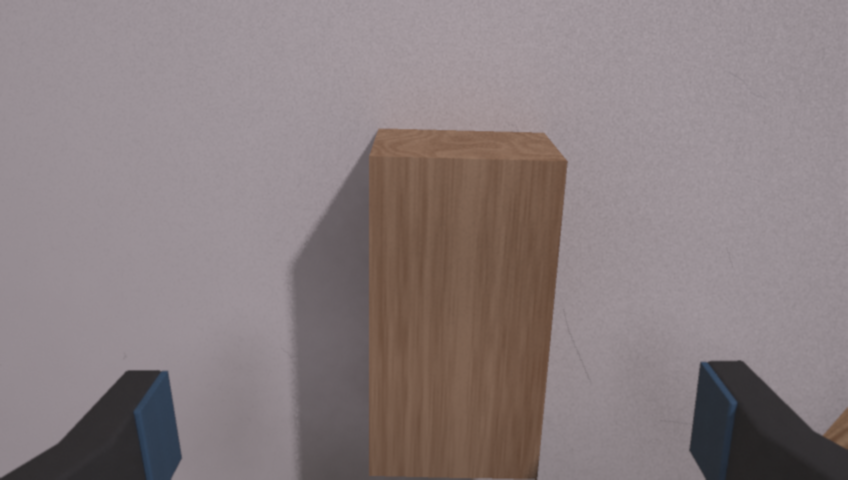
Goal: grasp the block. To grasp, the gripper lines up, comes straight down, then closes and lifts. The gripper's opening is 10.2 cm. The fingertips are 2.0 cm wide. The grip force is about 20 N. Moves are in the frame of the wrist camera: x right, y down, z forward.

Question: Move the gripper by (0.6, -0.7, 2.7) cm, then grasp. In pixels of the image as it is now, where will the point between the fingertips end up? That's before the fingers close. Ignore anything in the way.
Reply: (459, 352)

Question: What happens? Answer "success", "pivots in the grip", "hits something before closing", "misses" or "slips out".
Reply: misses

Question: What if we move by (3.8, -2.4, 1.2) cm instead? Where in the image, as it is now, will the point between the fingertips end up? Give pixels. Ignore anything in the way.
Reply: (611, 283)

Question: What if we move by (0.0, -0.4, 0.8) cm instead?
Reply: (433, 381)

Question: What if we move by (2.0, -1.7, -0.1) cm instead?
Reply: (538, 326)

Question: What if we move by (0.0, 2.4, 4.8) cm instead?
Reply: (431, 455)
